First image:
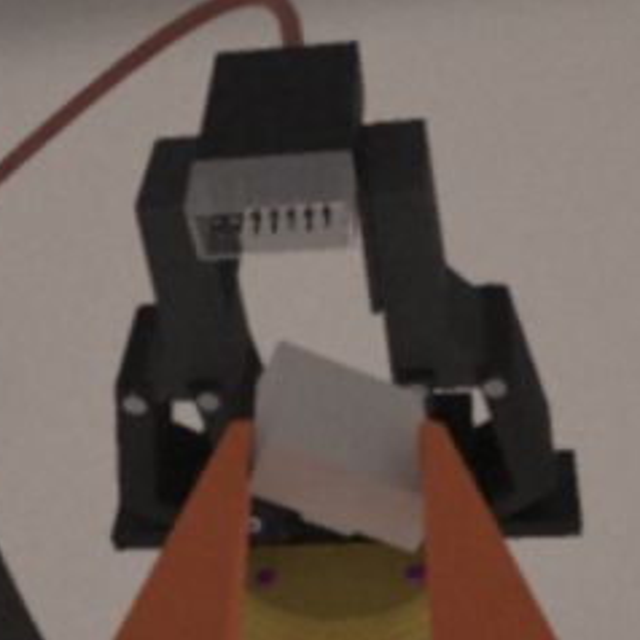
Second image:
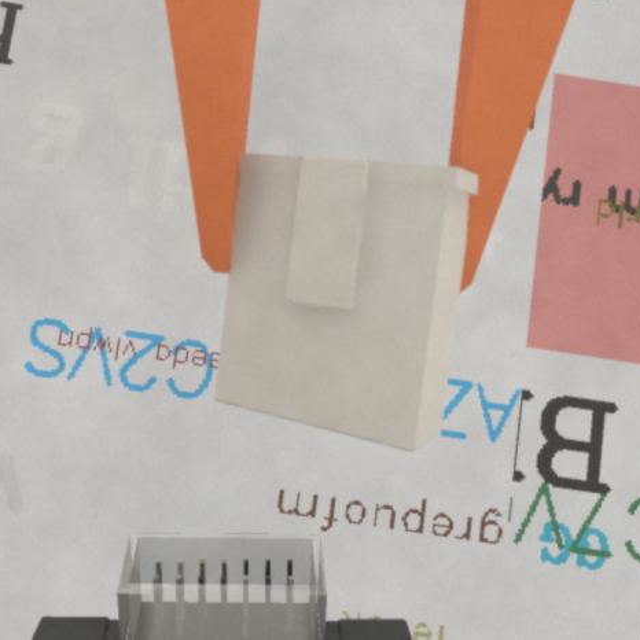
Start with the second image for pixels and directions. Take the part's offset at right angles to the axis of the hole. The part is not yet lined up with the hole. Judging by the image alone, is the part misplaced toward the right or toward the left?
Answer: Toward the right

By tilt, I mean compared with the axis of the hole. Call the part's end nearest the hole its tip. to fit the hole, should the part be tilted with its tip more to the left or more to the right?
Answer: right

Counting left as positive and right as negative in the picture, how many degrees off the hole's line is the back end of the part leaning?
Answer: -6°

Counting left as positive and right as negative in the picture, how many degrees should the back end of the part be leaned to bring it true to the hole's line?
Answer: 6°

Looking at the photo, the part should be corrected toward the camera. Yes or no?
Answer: No

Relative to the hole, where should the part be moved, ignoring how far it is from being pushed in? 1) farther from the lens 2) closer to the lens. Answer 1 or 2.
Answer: 1

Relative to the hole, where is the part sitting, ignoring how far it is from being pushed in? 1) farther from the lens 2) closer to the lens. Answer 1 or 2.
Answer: 2

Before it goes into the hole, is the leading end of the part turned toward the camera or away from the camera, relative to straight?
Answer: toward
